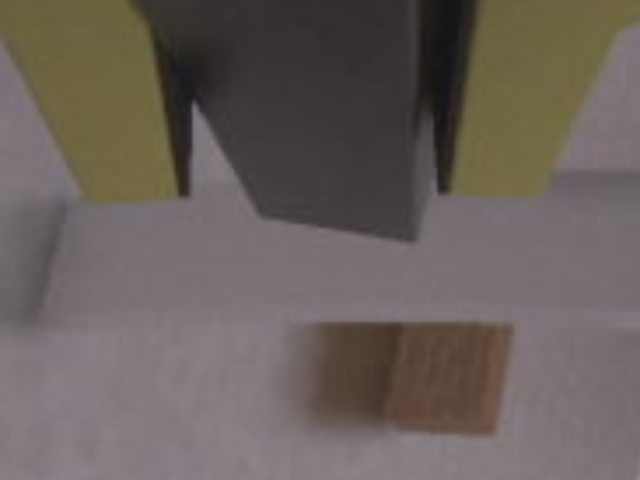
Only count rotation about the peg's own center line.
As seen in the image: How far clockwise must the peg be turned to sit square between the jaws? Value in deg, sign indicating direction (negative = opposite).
-11.8
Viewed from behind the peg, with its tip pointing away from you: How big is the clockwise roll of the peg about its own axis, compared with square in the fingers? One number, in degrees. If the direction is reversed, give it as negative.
11.8
